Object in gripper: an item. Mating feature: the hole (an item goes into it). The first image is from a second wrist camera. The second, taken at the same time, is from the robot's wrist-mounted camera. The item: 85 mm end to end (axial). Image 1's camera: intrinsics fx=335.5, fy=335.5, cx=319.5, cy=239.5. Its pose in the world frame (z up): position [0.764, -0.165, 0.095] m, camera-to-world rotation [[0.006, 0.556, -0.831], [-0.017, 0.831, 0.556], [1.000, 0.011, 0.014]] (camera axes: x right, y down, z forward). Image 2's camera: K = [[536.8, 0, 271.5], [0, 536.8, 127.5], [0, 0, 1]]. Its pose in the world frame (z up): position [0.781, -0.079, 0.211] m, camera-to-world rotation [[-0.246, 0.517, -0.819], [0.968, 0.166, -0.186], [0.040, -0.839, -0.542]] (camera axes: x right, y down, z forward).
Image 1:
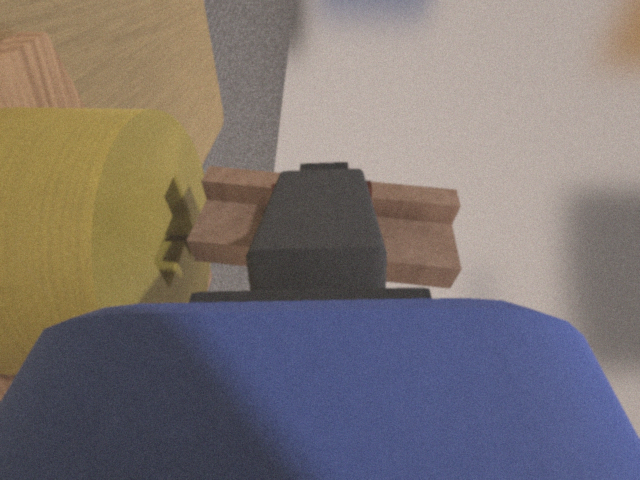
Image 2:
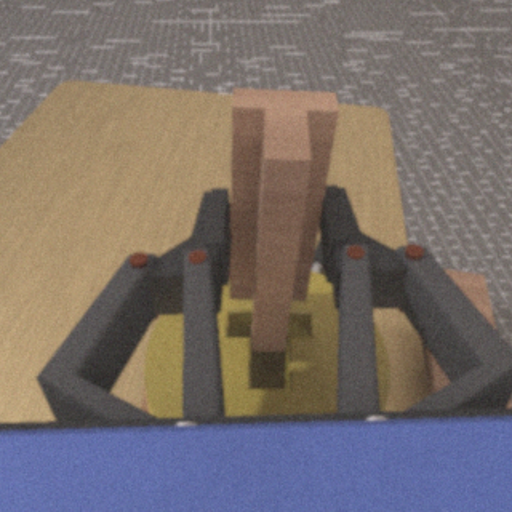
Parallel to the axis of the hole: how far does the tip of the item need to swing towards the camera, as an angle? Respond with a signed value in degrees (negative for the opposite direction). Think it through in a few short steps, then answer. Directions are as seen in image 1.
If it were straight, the item would be seen about 72° from end-on
It's seen about 68° from end-on
Its back end leans 72 - 68 = 4° nearer to the camera, so its tip points further from the camera
So: +4
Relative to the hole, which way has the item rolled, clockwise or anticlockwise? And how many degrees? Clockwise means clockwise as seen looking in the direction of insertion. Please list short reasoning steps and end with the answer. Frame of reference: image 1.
Across its tip, its midline runs from (190, 251) to (216, 195)
Matched to the hole, that would run from (190, 250) to (216, 195)
So it's rolled about 0°
So: 0 degrees
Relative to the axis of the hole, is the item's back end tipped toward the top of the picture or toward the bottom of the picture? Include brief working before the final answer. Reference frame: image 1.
Tip at (204, 221)
50 mm back along its center line: (347, 235)
If it were straight, that would be at (347, 222)
The difference has a component of 13.1 px toward the bottom of the picture
At about 2.88 px/mm, that's 13.1 / 2.88 = 4.5 mm
Its back end leans asin(4.5 / 50) = 5° that way, so its tip points toward the top of the picture
So: down
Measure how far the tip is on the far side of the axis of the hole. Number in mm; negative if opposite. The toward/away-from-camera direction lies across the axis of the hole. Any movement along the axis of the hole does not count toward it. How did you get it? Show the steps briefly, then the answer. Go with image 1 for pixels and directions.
Image 1: tip at (204, 221), hole at (176, 238)
Image 2: tip at (267, 313), hole at (270, 347)
Let g be the gap along the axis, d the offset away from image 1's camera, and s the offset downward in image 1
s ≈ -6.0 mm
In image 1 it looks 9.1 mm out along the axis: 0.92 g + 0.38 d + 0.01 s = 9.1
In image 2 it looks -1.4 mm across the axis (right is positive): 0.69 d + 0.72 s = -1.4
Solving: g = 8.2 mm, d = 4.2 mm
So: +4.2
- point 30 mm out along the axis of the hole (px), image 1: (265, 239)
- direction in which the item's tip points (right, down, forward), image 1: [-0.99, -0.10, 0.04]
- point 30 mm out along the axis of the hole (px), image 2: (273, 287)
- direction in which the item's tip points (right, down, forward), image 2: [-0.06, 0.78, 0.63]
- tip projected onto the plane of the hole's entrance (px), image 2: (267, 328)
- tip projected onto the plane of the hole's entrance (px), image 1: (181, 220)
